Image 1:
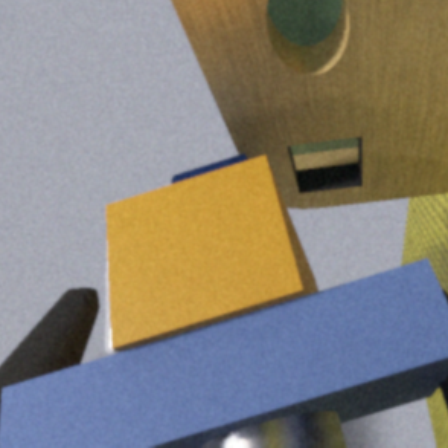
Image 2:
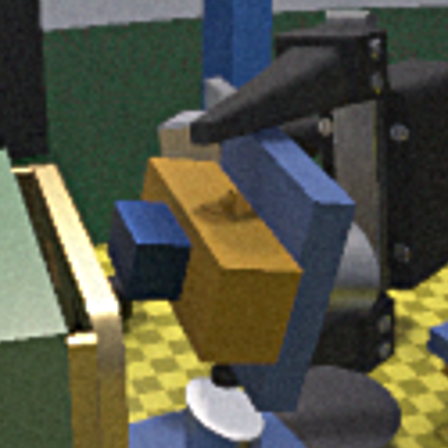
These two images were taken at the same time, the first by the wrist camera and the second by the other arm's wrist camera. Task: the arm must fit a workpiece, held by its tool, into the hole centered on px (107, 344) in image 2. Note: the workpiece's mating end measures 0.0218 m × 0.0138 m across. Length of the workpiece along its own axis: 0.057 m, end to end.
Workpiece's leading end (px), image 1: (223, 188)
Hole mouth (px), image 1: (327, 167)
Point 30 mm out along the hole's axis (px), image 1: (352, 329)
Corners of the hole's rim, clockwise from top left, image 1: (286, 146), (362, 136), (362, 186), (299, 193)
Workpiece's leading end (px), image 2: (120, 248)
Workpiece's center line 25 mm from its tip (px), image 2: (225, 253)
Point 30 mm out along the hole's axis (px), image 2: (234, 327)
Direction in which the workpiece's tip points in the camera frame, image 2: [-0.98, -0.02, -0.21]
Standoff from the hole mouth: 5 mm
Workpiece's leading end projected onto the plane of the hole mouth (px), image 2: (99, 250)
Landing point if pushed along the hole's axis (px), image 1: (223, 166)

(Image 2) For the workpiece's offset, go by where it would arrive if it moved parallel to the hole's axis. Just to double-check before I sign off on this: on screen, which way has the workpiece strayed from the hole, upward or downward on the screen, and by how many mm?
Upward, 21 mm

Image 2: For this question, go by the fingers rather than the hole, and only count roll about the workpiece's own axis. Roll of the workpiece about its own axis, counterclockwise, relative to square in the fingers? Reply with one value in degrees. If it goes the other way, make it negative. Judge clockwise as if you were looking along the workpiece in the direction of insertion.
12

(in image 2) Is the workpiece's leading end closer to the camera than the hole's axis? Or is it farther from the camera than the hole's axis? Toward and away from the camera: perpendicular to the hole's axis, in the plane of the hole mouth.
Closer

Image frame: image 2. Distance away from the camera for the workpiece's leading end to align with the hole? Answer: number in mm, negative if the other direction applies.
5

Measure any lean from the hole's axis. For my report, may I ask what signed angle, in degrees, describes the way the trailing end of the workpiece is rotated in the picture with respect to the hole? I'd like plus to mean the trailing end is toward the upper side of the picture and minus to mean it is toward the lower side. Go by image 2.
-9°

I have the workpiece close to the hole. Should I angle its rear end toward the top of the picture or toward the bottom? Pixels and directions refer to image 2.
Top

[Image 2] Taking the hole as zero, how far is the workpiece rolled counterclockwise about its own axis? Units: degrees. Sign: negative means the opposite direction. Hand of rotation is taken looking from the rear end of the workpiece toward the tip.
2

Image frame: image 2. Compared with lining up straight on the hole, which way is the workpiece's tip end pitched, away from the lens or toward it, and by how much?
Toward the lens, 6°

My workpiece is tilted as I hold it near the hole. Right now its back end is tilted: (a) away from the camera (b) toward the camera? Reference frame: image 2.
a
